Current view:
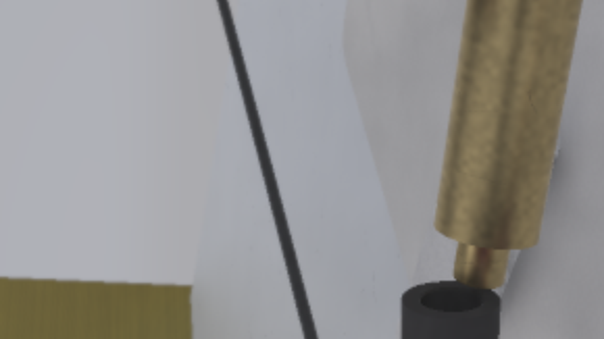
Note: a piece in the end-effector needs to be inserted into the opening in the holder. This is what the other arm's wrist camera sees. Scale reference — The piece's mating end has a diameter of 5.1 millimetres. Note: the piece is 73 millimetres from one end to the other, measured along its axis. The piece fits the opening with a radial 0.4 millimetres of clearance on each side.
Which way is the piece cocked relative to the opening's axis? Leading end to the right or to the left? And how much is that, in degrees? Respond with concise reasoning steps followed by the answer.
Leading end at (478, 279)
20 mm back along its center line: (512, 74)
If it were straight, that would be at (486, 72)
The difference has a component of 26.2 px to the right
At about 11.09 px/mm, that's 26.2 / 11.09 = 2.4 mm
Its back end leans asin(2.4 / 20) = 7° that way, so its leading end points to the left
Final answer: left, 7°
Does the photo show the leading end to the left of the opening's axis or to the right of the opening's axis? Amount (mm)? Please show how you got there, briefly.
Leading end at (478, 279), opening at (451, 299)
Gap along the axis ≈ 1.4 mm
Pushed straight in, it lands at (478, 292)
Its miss has a component of 26.6 px to the right
Scale that way ≈ 10.35 px/mm
Offset = 26.6 / 10.35 = 2.6 mm
Final answer: right, 2.6 mm
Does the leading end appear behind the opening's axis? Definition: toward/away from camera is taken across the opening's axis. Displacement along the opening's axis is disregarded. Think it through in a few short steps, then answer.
Leading end at (478, 279), opening at (451, 299)
Gap along the axis ≈ 1.4 mm
Pushed straight in, it lands at (478, 292)
Its miss has a component of 7.1 px away from the viewer
Scale that way ≈ 3.91 px/mm
Offset = 7.1 / 3.91 = 1.8 mm
Final answer: yes
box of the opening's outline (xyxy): [420, 287, 481, 311]
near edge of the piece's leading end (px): (478, 288)
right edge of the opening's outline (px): (481, 300)
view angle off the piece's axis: 71°
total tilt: 7°
